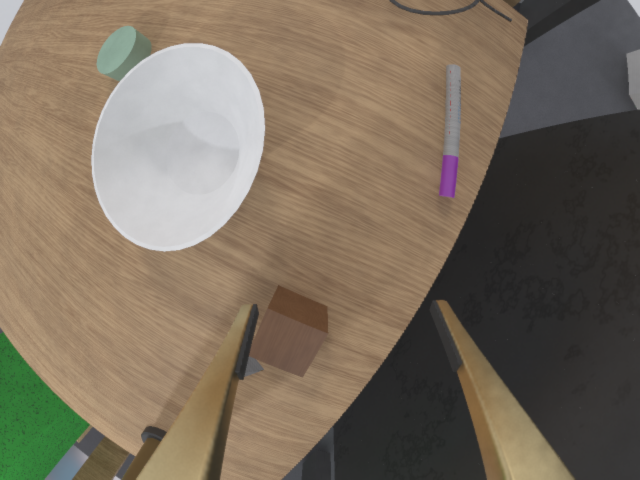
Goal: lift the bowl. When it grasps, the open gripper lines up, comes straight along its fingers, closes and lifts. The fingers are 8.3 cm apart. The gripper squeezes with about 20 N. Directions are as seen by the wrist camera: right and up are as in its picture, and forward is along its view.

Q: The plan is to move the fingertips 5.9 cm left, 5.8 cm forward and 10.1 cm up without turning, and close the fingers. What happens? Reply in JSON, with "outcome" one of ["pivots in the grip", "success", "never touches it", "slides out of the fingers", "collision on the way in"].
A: {"outcome": "pivots in the grip"}
